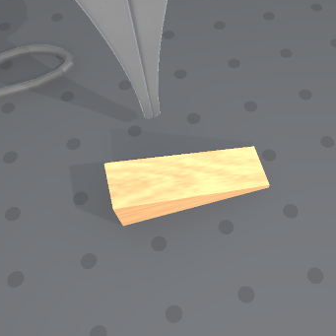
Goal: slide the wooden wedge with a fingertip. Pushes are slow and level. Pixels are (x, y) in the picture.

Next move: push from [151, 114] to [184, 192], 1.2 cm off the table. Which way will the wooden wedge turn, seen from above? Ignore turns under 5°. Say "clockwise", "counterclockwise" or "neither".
clockwise
